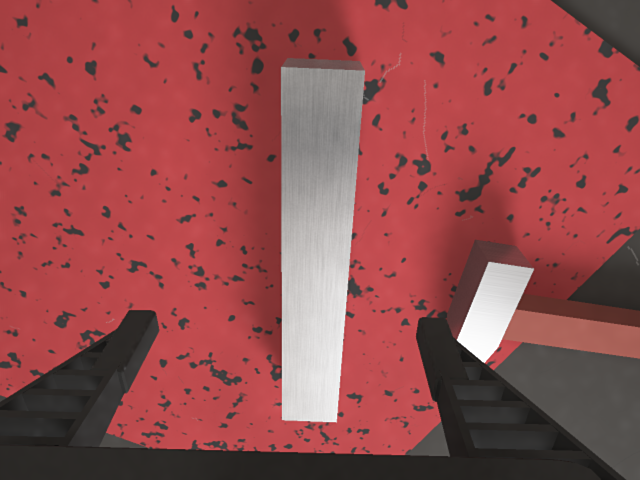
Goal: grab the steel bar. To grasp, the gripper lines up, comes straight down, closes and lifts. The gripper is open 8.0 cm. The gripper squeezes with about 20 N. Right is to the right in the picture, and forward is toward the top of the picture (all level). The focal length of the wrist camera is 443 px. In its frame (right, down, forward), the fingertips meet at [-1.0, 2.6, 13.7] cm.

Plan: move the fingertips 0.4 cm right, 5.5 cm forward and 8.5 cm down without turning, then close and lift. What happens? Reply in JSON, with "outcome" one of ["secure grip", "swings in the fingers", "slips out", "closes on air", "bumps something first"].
{"outcome": "swings in the fingers"}

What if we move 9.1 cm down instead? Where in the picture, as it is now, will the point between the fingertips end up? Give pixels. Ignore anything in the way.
[302, 205]

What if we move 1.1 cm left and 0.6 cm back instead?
[252, 339]

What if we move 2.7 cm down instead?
[293, 276]

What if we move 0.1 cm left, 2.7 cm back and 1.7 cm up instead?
[284, 429]

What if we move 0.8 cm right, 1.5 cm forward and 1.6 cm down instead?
[314, 256]

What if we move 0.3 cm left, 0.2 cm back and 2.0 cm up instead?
[269, 375]

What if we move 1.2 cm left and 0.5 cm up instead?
[245, 335]
